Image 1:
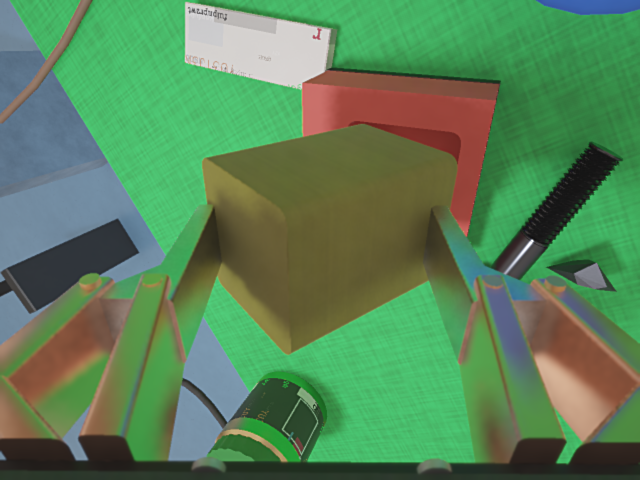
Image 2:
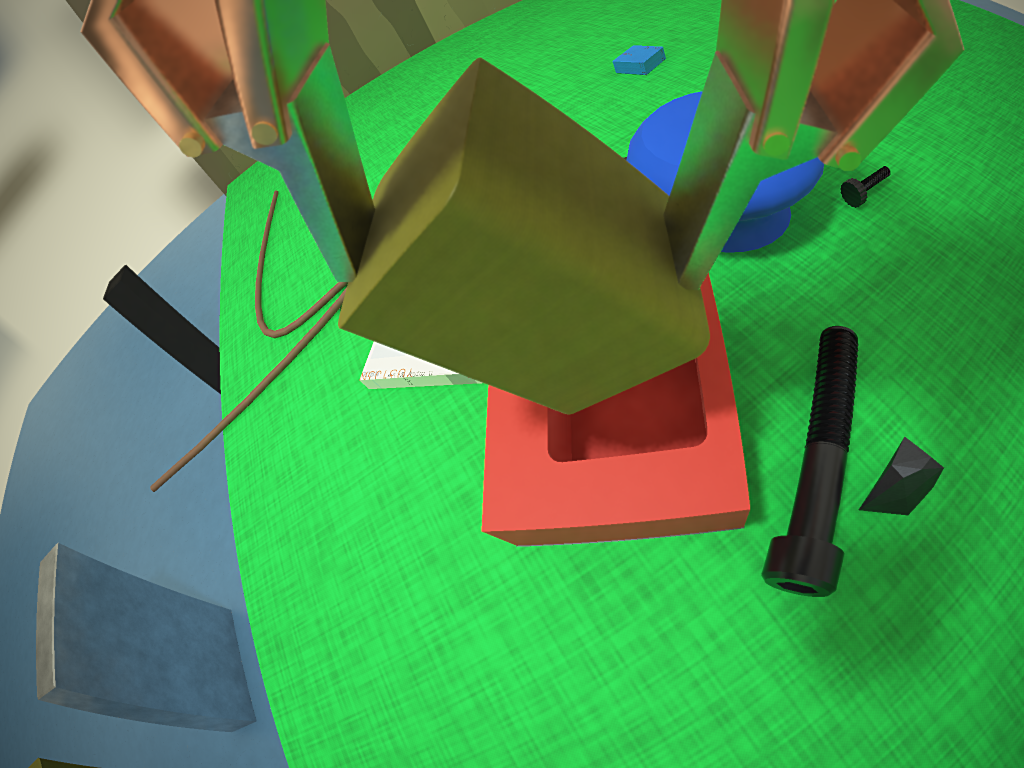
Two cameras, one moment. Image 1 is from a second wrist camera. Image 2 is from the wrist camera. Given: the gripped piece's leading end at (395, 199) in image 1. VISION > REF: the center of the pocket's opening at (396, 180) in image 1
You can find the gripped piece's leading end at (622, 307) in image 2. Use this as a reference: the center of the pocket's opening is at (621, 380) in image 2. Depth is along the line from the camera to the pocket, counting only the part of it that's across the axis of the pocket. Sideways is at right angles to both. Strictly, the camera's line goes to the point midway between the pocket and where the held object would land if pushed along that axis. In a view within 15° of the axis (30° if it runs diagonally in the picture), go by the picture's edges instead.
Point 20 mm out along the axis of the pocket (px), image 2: (609, 351)
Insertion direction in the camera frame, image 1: [0.38, -0.49, 0.79]
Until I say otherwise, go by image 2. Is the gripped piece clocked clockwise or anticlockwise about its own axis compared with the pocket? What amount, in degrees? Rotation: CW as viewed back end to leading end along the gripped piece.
0 deg
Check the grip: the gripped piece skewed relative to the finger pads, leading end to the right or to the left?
Right
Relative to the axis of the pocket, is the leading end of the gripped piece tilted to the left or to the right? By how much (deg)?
Right, 30 deg
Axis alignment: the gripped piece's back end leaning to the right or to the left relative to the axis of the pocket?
Left
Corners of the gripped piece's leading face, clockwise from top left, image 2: (559, 279), (679, 197), (713, 350), (561, 419)
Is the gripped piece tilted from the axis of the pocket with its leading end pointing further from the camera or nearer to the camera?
Nearer
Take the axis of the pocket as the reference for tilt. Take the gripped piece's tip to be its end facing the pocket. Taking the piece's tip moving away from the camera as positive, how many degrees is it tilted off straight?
-9°
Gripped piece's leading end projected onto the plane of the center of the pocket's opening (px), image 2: (640, 361)
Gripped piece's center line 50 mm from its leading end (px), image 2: (470, 221)
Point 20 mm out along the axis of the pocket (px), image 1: (385, 198)
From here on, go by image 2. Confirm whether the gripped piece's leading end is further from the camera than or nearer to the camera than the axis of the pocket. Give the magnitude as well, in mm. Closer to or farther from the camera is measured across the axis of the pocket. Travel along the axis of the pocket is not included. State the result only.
Further, 4.3 mm
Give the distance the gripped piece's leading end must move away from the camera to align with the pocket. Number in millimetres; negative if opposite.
-4.3
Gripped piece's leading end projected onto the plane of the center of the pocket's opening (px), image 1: (412, 170)
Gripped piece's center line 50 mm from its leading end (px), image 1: (290, 237)
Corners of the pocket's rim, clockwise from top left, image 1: (346, 119), (463, 133), (444, 238), (343, 218)
